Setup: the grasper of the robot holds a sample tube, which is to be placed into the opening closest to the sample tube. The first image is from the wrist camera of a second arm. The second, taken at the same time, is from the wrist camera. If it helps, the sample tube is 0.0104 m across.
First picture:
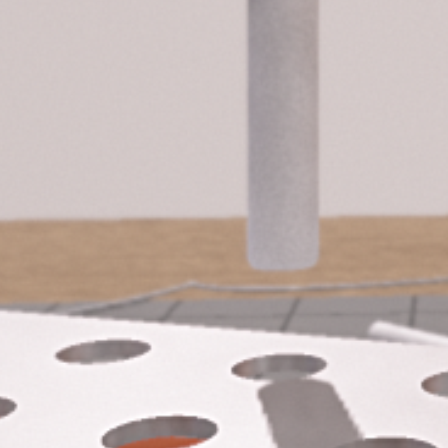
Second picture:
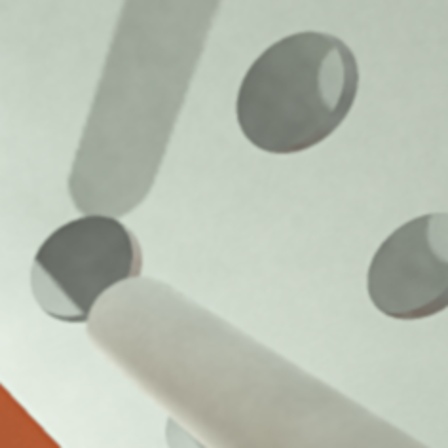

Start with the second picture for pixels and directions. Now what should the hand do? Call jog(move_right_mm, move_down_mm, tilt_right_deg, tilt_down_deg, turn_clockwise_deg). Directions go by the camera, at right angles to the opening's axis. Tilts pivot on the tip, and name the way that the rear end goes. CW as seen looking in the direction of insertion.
jog(1.0, -1.2, 0, 0, 0)
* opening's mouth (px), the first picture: (279, 366)
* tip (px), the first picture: (283, 264)
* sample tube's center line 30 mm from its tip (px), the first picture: (283, 64)
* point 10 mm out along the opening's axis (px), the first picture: (279, 300)
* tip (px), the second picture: (129, 317)
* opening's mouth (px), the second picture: (86, 270)
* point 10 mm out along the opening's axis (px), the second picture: (120, 294)
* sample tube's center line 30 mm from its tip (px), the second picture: (280, 429)
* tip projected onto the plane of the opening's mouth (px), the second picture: (76, 279)
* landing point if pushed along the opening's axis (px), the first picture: (283, 363)
